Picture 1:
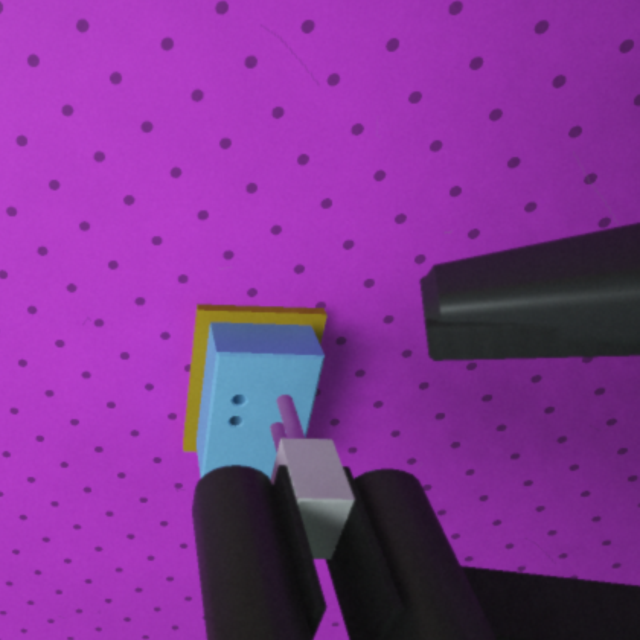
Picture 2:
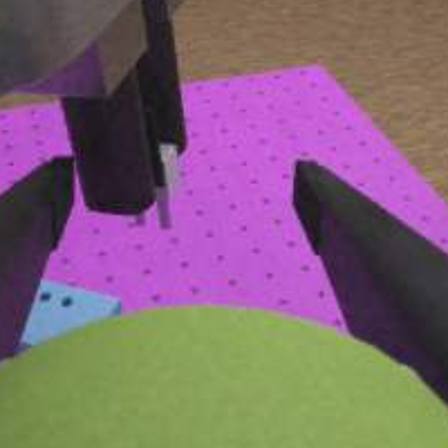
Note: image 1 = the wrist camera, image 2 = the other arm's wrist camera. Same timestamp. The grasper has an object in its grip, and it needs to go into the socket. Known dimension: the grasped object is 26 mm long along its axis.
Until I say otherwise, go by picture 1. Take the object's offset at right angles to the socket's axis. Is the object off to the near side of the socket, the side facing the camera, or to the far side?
near
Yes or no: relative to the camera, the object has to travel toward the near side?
No
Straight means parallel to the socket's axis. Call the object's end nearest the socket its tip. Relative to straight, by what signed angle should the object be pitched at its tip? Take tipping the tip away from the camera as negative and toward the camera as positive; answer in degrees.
-5.5°
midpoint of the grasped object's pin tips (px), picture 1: [280, 413]
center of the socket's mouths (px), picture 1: [237, 411]
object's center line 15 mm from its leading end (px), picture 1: [299, 477]
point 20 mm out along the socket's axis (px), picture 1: [249, 465]
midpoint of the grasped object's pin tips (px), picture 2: [153, 224]
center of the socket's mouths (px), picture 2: [55, 299]
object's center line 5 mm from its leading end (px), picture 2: [150, 211]
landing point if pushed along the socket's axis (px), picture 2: [157, 320]
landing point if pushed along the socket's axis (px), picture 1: [247, 306]
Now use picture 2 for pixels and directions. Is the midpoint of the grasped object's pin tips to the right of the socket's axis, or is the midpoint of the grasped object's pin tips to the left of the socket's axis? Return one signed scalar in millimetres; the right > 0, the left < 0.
32.4
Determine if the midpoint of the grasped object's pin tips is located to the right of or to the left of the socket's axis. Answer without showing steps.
right
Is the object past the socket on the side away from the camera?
No
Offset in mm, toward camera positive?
15.2 mm
